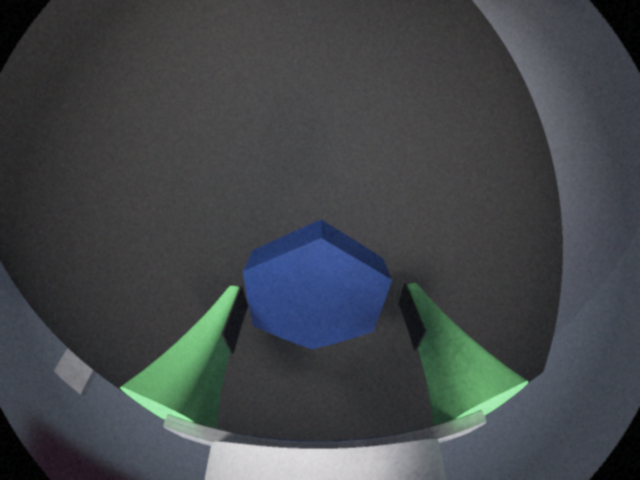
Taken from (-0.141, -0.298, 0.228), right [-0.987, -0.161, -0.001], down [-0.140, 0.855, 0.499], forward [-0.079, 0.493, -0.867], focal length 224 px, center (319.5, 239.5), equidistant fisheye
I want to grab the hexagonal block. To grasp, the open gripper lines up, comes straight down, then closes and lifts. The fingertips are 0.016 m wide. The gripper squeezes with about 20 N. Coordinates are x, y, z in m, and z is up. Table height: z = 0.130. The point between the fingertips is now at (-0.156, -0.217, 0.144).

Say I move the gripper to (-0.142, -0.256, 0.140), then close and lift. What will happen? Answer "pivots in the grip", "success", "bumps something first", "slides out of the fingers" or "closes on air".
slides out of the fingers

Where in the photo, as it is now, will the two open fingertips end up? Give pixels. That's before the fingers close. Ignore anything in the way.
(217, 224) and (399, 220)

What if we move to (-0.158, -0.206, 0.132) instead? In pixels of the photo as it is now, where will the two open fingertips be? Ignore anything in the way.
(253, 294) and (391, 292)

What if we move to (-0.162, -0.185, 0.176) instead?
(247, 375) and (401, 373)

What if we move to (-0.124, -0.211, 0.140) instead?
(197, 287) and (340, 290)
